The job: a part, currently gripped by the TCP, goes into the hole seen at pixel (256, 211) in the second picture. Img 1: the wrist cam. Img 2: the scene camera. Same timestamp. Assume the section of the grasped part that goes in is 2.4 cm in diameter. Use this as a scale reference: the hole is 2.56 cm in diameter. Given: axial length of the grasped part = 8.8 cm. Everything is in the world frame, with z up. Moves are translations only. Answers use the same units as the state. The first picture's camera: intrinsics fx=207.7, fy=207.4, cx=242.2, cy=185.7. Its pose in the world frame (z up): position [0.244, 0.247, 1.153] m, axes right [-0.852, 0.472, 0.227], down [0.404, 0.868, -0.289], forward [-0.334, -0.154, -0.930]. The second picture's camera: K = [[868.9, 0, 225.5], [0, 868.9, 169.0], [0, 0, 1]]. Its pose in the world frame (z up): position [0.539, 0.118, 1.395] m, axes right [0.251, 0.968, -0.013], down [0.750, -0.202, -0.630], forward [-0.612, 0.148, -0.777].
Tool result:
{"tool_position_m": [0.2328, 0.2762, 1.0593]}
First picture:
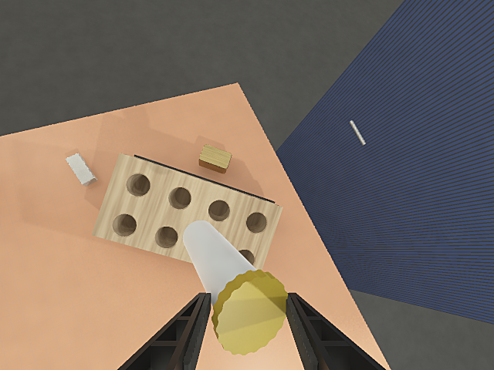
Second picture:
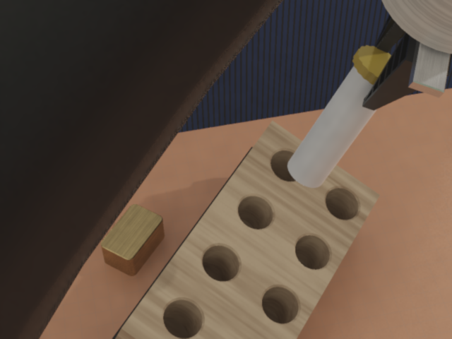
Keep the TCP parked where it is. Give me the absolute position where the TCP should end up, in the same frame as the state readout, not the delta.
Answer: [0.2328, 0.2762, 1.0593]

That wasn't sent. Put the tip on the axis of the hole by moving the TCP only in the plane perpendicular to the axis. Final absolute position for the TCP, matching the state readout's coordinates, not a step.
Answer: [0.2166, 0.2797, 1.0625]
